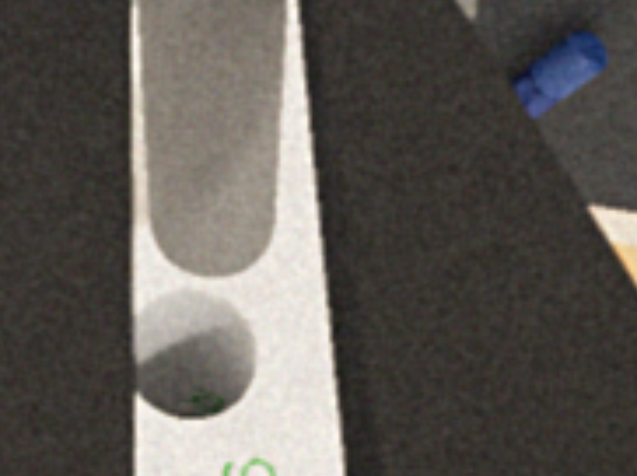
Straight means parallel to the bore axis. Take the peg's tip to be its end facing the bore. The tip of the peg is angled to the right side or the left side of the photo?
It is angled to the right side.

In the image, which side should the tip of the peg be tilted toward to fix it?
Left

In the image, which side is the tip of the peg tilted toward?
Right

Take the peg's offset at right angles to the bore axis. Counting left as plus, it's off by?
-0.9 mm

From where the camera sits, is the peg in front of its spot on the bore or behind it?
behind
